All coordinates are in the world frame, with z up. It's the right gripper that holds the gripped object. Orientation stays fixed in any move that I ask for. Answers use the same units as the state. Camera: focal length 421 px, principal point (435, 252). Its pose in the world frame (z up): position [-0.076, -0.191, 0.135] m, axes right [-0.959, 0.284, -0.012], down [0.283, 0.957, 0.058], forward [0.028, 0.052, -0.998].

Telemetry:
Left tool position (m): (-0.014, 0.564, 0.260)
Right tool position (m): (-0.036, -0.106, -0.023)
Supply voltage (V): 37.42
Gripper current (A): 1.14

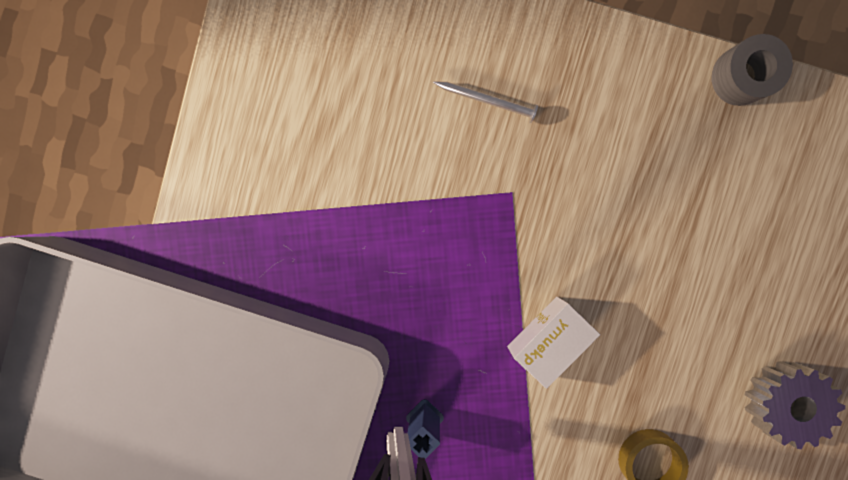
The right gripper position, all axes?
(-0.036, -0.106, -0.023)

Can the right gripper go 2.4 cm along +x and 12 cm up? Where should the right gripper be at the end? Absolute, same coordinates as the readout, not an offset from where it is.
(-0.012, -0.106, 0.097)
